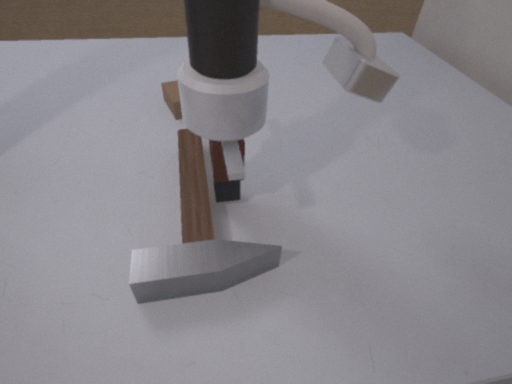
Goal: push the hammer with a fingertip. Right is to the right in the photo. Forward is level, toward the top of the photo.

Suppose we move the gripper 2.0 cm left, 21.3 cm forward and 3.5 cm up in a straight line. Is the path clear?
Yes
